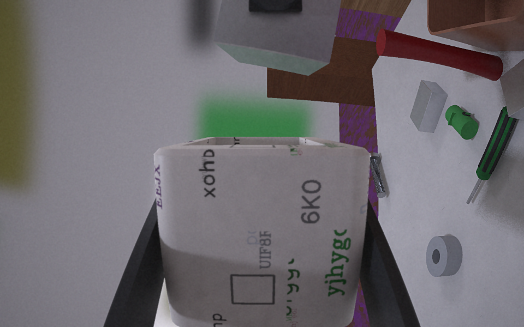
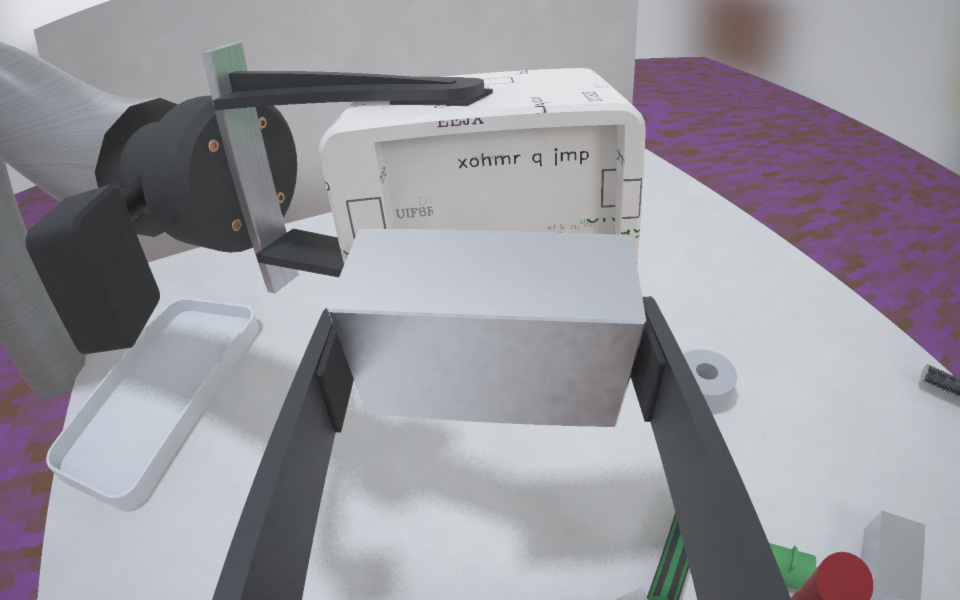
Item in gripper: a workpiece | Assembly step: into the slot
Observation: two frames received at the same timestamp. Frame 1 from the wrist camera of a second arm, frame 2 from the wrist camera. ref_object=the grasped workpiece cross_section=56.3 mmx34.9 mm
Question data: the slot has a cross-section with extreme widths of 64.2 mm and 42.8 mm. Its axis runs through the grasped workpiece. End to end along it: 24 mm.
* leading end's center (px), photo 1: (272, 62)
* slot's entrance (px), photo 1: (256, 139)
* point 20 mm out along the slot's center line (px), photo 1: (256, 89)
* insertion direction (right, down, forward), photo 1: [0.00, 0.99, 0.13]
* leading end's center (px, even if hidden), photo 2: (495, 290)
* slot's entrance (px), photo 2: (505, 206)
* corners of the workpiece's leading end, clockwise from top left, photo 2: (361, 229), (629, 235), (608, 343), (388, 334)
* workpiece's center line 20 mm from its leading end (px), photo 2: (487, 361)
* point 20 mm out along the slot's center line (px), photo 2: (509, 242)
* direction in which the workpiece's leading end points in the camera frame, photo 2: [0.09, -0.71, 0.69]
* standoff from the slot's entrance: 30 mm
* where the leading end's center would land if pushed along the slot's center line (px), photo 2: (491, 229)
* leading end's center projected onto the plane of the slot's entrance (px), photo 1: (272, 140)
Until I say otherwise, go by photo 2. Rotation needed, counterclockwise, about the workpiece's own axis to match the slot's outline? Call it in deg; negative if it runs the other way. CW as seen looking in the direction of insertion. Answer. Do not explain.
+2
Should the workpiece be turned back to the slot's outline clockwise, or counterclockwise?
counterclockwise
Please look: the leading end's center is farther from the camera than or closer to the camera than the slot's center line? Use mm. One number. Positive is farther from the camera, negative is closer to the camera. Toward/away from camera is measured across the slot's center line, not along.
+6
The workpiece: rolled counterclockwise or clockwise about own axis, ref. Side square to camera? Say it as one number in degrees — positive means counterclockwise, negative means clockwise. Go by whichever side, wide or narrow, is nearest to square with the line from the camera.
+6
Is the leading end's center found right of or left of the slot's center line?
left
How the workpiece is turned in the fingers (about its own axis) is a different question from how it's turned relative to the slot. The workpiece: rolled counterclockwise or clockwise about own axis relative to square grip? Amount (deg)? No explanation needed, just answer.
counterclockwise, 1°
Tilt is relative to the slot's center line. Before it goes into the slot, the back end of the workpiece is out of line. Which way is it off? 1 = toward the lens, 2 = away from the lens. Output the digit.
2
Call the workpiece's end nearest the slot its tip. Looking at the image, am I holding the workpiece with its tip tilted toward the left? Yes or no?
No
